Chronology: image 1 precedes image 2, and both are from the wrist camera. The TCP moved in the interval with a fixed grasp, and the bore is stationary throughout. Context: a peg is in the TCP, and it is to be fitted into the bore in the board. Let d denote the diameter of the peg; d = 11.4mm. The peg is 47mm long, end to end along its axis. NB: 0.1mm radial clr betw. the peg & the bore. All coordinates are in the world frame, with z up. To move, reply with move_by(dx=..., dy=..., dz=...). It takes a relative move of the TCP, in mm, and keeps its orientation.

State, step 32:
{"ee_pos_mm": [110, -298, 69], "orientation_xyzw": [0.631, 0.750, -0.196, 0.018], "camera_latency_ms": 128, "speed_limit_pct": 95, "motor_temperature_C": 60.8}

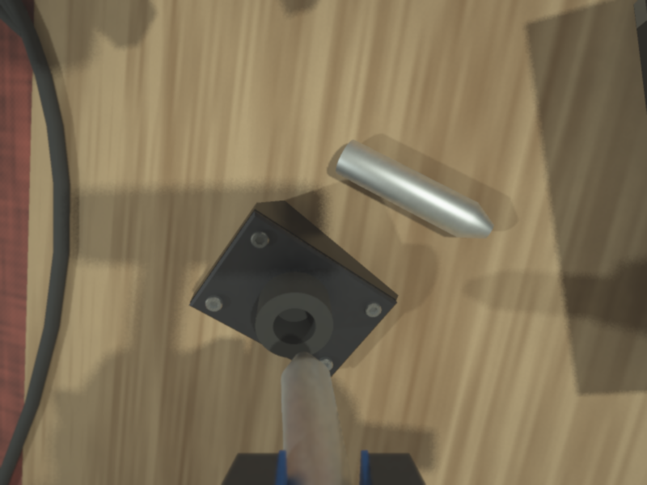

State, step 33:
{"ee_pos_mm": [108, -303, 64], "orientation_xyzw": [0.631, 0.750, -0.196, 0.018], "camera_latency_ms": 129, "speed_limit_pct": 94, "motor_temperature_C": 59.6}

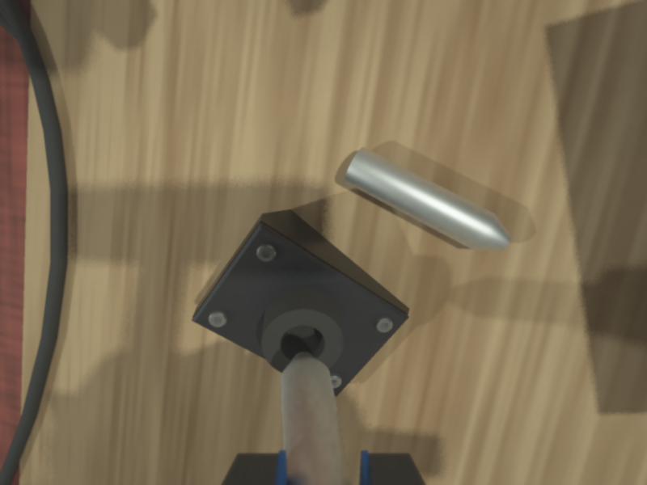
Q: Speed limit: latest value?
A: 94%
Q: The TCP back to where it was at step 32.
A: move_by(dx=2, dy=5, dz=5)
